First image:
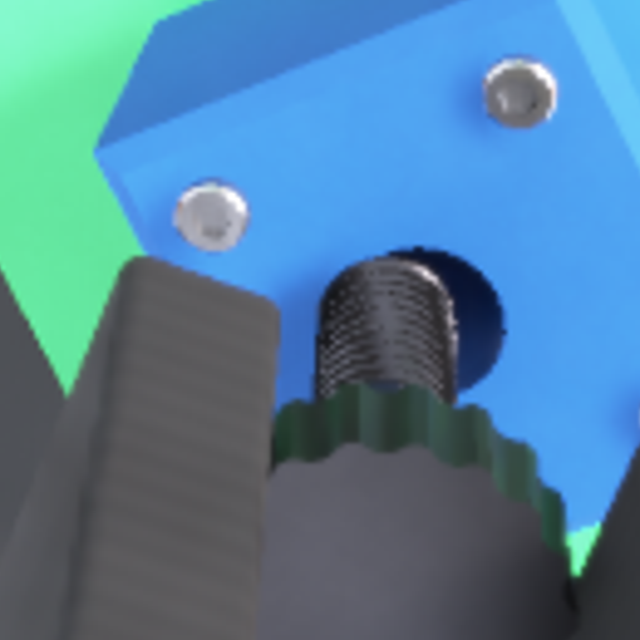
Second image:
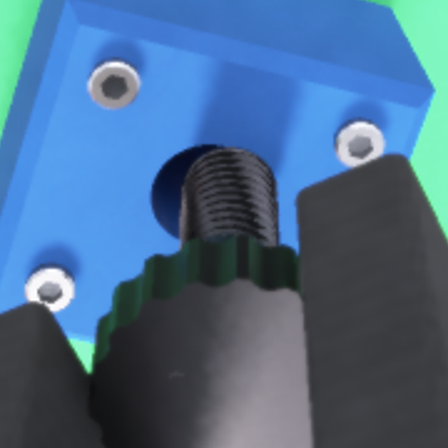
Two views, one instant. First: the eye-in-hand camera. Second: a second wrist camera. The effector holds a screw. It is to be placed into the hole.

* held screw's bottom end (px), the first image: (386, 315)
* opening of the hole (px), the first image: (423, 323)
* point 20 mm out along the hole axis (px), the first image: (381, 510)
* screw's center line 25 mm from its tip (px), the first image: (380, 575)
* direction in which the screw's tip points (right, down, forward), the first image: [0.01, -0.27, 0.96]
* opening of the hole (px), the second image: (206, 195)
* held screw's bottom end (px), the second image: (230, 186)
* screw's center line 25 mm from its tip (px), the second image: (229, 369)
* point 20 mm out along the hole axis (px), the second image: (231, 324)
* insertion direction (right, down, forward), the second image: [-0.11, -0.30, 0.95]
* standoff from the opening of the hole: 0.6 mm
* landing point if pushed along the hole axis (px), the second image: (229, 183)
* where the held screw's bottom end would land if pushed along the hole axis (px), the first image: (387, 310)

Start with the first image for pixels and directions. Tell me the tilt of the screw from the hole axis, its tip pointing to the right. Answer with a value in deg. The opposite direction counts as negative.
-6

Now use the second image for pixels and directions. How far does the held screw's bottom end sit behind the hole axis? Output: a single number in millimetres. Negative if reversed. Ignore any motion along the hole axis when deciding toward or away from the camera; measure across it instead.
-0.7

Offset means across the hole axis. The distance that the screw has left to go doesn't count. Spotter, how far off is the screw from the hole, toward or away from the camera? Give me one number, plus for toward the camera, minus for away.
+0.7 mm
